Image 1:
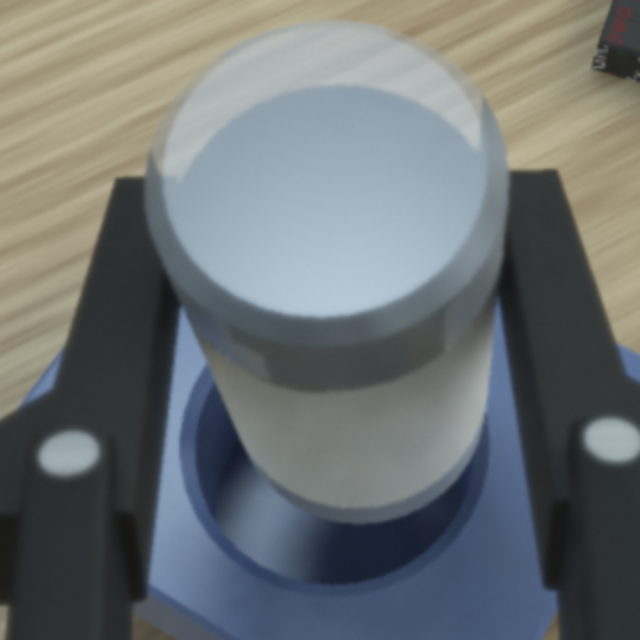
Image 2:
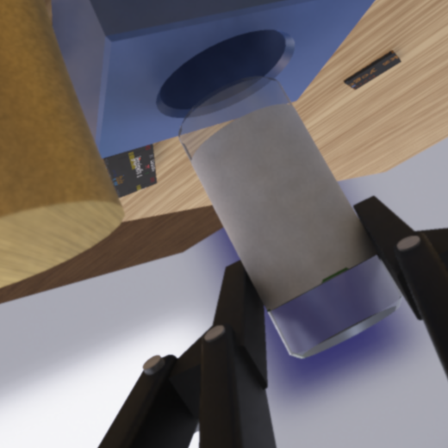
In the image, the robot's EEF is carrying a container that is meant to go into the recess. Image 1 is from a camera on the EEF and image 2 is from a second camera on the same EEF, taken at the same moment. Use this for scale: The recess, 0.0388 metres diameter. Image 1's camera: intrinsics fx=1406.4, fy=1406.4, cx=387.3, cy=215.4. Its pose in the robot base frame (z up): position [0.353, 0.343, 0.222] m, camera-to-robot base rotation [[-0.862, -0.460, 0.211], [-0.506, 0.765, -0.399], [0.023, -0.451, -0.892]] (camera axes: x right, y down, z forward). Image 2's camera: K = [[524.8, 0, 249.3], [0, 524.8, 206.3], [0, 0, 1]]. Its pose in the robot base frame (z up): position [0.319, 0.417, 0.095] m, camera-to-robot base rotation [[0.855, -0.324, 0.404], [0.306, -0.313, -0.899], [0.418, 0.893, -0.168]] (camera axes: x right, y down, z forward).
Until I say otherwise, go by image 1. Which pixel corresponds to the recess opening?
(334, 439)
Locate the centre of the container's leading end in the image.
(361, 404)
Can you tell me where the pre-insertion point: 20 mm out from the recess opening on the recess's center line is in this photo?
(333, 389)
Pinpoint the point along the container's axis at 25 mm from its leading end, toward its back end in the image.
(351, 340)
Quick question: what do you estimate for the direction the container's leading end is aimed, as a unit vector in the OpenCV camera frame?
[0.03, 0.43, 0.90]
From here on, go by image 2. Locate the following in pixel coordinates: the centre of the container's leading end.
(227, 107)
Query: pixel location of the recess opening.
(226, 78)
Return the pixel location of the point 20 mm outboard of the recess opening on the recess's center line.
(256, 139)
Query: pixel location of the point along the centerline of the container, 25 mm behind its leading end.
(268, 182)
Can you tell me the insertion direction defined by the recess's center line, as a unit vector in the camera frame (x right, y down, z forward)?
[-0.42, -0.89, 0.17]
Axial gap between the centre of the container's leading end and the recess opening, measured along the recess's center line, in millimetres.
7.0 mm
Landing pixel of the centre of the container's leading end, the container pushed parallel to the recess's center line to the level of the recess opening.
(217, 87)
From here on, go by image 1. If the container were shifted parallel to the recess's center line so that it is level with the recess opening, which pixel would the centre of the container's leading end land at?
(361, 421)
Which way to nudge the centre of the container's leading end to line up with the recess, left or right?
Left
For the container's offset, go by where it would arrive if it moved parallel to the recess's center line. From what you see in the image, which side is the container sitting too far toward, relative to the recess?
The right
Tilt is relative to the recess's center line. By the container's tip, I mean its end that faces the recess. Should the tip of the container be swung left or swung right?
It should be swung left.
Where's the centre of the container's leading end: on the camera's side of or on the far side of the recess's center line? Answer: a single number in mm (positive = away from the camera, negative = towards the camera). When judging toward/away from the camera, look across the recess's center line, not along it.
2.6
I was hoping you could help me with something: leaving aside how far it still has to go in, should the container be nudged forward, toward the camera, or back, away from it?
forward
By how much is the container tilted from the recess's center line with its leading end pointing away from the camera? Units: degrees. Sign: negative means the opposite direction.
2
